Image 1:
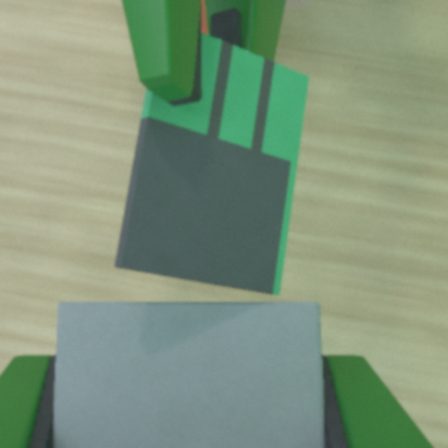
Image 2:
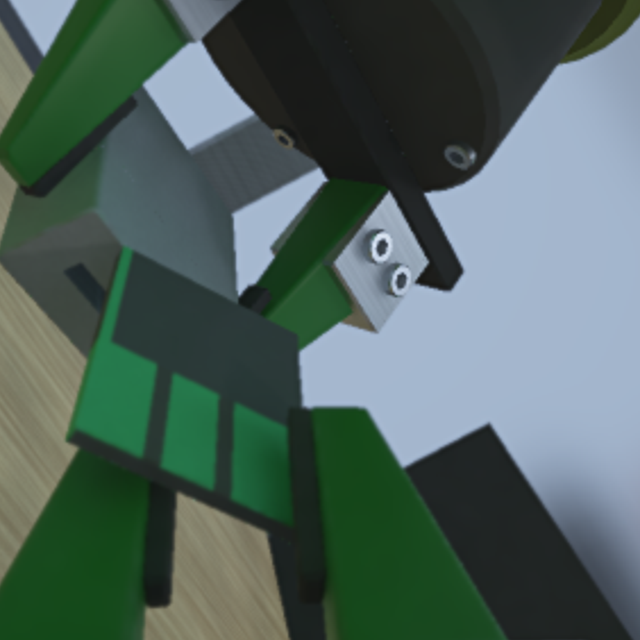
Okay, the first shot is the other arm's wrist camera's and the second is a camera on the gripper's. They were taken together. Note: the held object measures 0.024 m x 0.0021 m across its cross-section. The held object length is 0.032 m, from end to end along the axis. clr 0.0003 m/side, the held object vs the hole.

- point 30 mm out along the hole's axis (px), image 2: (108, 542)
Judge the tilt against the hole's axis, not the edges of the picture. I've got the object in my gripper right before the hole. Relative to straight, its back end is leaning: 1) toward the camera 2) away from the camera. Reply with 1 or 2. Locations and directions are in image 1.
1
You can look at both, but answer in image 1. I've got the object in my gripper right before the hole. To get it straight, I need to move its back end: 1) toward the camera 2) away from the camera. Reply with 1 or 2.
2
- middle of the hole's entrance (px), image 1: (188, 302)
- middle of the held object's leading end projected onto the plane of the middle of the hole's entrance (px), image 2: (208, 284)
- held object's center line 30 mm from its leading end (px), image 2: (194, 474)
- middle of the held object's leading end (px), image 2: (208, 296)
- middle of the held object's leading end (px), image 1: (202, 282)
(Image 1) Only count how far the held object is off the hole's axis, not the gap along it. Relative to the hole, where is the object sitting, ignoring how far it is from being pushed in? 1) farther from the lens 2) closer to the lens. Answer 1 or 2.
2
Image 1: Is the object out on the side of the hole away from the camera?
No
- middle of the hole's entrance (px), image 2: (127, 332)
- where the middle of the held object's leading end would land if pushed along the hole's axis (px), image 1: (202, 300)
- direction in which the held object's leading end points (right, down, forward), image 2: [-0.02, -0.41, 0.91]
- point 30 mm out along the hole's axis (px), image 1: (188, 110)
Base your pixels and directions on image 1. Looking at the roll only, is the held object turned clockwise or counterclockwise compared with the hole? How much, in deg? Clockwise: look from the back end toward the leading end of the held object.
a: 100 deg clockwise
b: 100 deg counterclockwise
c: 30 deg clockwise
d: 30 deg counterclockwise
d
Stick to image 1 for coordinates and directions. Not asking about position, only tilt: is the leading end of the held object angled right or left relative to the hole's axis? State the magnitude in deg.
left, 9 deg
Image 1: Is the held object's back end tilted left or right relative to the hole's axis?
right
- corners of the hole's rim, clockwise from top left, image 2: (62, 271), (81, 262), (186, 387), (169, 395)
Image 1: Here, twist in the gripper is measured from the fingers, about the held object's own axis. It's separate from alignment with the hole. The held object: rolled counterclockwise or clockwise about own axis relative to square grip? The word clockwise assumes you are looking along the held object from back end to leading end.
clockwise
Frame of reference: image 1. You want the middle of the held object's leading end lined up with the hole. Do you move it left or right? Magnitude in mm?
left, 2 mm
